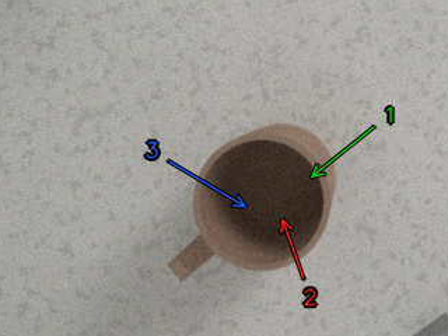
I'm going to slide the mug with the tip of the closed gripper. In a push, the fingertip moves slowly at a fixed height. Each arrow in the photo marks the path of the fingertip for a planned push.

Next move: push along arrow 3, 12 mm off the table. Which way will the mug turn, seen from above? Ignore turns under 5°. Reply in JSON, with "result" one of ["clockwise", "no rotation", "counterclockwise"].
{"result": "counterclockwise"}
